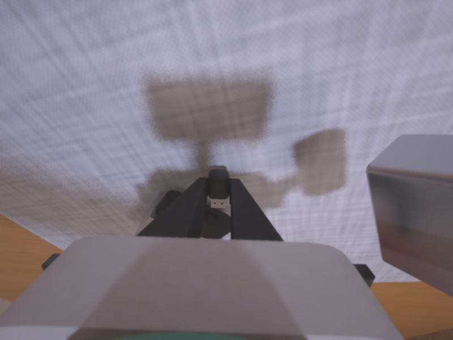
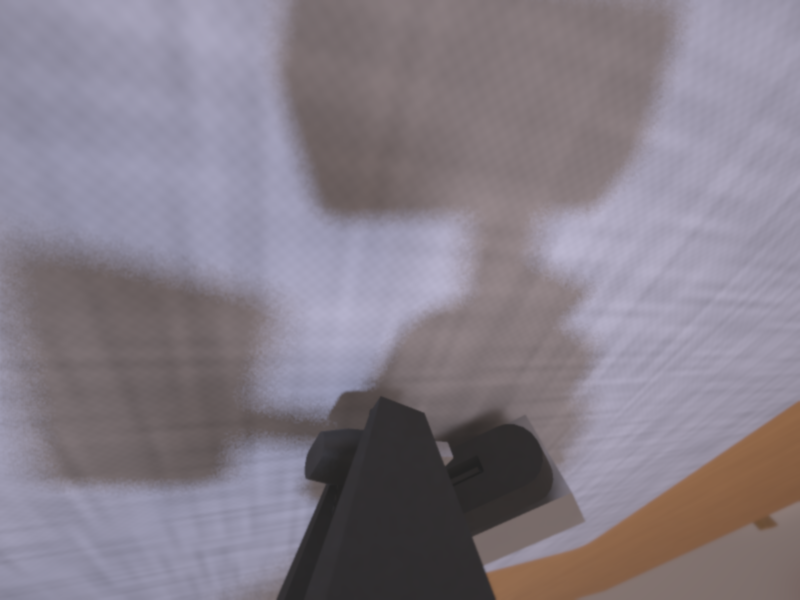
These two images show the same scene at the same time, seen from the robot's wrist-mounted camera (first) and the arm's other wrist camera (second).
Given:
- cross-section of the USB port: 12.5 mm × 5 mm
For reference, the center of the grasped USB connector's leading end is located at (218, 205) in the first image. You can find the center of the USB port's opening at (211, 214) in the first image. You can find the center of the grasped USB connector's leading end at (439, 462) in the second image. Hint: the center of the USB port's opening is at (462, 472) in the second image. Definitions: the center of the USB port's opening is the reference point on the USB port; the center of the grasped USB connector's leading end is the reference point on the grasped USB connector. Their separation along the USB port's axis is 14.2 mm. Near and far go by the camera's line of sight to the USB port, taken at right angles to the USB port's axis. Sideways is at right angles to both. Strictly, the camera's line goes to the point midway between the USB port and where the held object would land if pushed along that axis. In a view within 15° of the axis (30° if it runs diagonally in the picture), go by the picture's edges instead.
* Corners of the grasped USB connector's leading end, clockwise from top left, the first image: (211, 203), (226, 203), (226, 208), (210, 207)
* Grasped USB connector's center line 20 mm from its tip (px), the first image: (218, 188)
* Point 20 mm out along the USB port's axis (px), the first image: (224, 202)
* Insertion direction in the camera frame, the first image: [-0.58, 0.59, 0.56]
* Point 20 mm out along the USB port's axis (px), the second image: (436, 449)
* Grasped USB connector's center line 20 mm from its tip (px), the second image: (373, 458)
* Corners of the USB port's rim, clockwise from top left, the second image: (440, 472), (477, 454), (484, 471), (446, 489)
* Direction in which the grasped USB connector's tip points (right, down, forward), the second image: [0.86, 0.26, 0.44]
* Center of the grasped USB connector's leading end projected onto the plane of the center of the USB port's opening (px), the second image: (457, 477)
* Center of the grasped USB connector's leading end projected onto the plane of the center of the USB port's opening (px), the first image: (209, 214)

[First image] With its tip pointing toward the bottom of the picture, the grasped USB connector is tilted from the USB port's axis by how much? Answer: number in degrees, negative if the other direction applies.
28

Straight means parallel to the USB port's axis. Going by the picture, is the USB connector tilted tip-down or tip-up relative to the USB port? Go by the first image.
tip-down

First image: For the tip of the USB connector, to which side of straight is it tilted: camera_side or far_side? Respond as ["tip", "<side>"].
["tip", "far_side"]

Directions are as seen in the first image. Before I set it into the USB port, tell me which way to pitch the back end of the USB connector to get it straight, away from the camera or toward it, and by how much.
Away from the camera by 19°

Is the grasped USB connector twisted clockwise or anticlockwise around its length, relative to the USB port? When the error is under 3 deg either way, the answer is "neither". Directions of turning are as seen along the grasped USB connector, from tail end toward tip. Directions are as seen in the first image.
neither

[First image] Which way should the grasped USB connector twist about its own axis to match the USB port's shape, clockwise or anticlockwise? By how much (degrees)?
Clockwise, 1 deg

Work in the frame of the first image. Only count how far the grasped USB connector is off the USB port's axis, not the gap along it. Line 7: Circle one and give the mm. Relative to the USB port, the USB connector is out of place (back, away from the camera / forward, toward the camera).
Forward, toward the camera, 1.6 mm

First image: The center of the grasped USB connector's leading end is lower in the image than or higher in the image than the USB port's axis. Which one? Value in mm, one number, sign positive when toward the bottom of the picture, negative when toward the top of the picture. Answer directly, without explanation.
-1.2

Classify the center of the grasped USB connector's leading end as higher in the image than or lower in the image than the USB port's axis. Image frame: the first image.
Higher
